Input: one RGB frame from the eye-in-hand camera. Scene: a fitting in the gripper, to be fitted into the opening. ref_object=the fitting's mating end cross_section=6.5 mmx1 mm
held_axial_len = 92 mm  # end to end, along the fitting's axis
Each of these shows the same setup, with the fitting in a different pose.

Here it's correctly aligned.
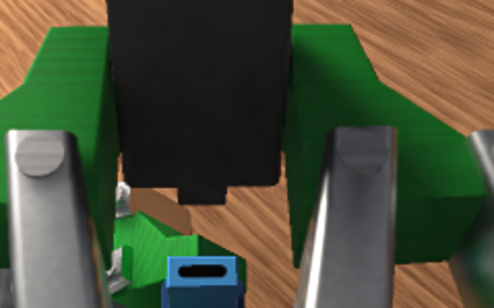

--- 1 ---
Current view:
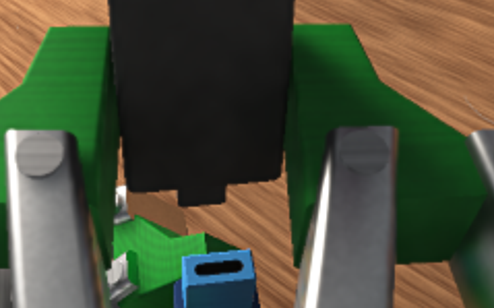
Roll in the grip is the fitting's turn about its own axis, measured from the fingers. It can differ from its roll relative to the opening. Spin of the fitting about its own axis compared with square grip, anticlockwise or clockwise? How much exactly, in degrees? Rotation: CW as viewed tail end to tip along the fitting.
Anticlockwise, 6°
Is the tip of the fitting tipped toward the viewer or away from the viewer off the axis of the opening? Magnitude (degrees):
0°
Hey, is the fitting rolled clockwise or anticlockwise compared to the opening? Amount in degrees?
Clockwise, 1°
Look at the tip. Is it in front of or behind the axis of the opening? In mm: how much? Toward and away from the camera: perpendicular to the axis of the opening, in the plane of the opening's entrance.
In front, 1 mm
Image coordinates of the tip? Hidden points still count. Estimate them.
[202, 202]

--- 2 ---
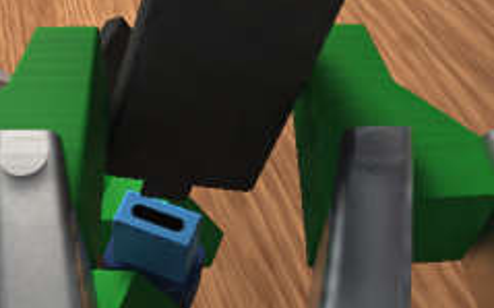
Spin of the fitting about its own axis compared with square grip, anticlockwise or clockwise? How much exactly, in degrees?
0°
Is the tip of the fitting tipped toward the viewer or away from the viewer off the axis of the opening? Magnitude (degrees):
Away, 1°
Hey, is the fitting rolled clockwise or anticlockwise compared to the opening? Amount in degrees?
Anticlockwise, 20°
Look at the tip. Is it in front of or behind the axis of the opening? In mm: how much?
Behind, 1 mm
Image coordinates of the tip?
[163, 196]

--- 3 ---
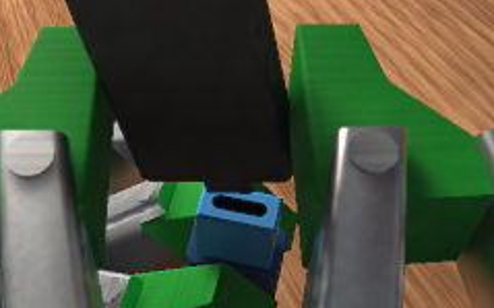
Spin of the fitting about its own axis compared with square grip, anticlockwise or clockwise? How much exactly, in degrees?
Clockwise, 6°
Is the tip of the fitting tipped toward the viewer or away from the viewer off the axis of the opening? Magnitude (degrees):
Away, 5°
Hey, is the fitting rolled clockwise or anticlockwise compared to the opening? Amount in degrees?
Anticlockwise, 8°
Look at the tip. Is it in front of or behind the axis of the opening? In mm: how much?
Behind, 1 mm
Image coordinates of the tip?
[230, 190]

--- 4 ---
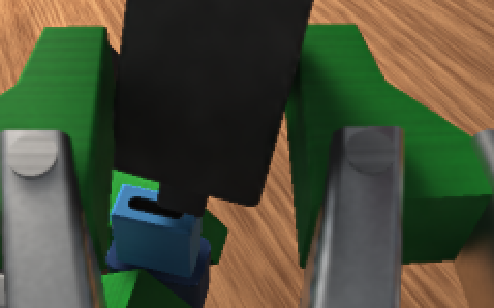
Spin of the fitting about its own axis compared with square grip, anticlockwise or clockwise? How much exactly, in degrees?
Clockwise, 14°
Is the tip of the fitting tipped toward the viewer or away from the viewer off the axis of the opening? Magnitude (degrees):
Away, 1°
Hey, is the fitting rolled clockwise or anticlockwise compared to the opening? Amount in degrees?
Anticlockwise, 1°
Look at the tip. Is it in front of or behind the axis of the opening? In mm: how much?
In front, 1 mm
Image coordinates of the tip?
[180, 209]
